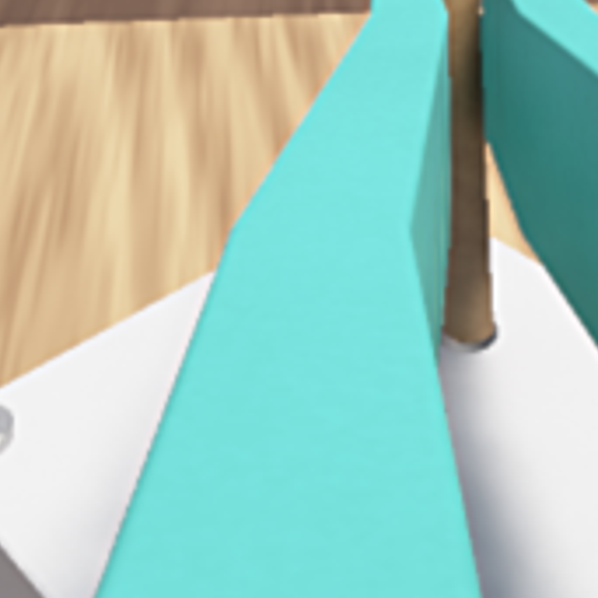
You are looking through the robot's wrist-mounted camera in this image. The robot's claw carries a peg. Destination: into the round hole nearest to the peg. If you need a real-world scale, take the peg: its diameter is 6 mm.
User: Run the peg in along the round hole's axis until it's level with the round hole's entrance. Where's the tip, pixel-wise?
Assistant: (468, 350)

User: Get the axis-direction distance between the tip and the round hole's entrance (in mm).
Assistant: 2.0 mm

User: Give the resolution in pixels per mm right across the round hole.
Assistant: 8.6

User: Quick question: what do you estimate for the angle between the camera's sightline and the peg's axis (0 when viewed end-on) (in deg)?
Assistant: 59°

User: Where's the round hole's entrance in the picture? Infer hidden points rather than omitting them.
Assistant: (463, 329)

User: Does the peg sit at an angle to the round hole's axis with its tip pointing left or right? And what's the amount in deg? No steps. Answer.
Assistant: Right, 4°

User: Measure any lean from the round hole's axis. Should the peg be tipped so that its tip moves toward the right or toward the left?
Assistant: Its tip should move toward the left.

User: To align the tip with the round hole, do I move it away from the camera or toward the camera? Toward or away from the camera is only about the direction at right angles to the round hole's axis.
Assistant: Away

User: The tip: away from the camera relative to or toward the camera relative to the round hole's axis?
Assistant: Toward

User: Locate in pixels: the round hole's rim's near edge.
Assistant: (463, 352)

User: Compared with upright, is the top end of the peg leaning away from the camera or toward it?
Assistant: away

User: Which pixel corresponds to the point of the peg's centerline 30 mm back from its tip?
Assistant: (456, 83)
